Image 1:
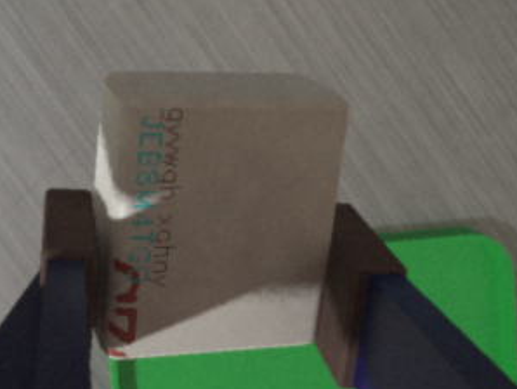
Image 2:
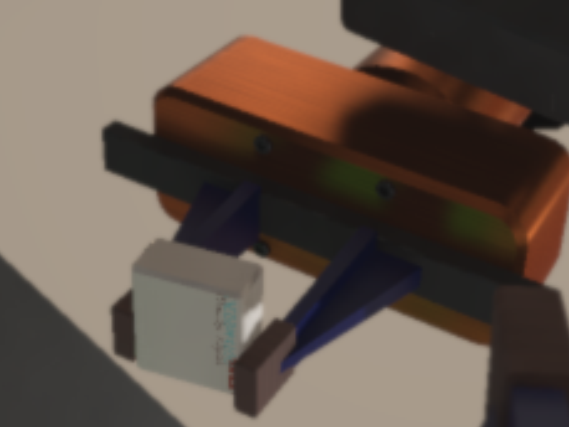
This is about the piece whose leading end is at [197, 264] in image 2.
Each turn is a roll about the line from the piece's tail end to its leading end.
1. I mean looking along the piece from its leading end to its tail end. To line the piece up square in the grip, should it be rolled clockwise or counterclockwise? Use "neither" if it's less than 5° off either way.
clockwise
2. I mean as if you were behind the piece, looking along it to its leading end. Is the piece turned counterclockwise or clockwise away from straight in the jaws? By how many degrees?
clockwise, 10.2°
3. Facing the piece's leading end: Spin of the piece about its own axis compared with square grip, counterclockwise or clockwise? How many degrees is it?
counterclockwise, 10.2°
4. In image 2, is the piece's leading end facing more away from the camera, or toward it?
toward
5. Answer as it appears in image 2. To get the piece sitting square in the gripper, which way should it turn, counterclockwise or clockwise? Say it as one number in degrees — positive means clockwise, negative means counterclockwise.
10.2
